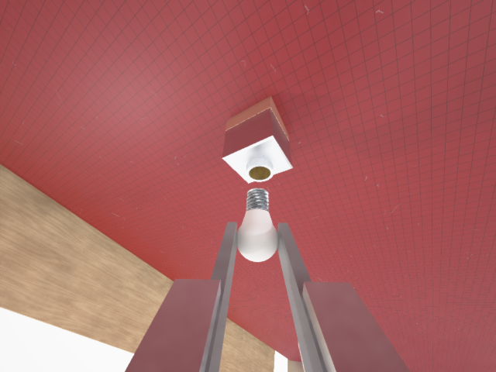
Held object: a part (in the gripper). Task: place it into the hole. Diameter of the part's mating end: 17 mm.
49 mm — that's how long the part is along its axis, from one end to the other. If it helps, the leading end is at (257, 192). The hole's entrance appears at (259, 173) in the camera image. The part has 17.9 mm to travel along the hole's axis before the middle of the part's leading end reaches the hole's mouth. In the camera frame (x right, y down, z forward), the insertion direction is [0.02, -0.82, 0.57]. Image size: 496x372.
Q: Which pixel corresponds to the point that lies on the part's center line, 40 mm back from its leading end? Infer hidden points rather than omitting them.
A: (257, 246)
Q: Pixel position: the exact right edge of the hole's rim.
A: (270, 173)
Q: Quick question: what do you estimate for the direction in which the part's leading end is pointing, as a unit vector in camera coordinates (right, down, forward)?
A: [0.04, -0.87, 0.48]
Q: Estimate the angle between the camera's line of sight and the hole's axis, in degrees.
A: 51 deg
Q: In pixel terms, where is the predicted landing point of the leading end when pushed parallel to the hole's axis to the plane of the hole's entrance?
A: (257, 174)
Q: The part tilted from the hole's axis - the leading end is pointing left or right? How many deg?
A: Right, 1 deg
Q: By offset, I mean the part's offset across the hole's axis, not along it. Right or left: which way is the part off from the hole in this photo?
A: It's off to the left.
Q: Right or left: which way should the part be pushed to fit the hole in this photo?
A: It should be pushed to the right.
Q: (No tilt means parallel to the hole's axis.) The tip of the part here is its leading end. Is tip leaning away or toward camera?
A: toward
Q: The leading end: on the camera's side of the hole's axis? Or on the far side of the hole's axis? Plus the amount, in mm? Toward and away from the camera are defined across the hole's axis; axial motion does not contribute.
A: Far side, 1 mm
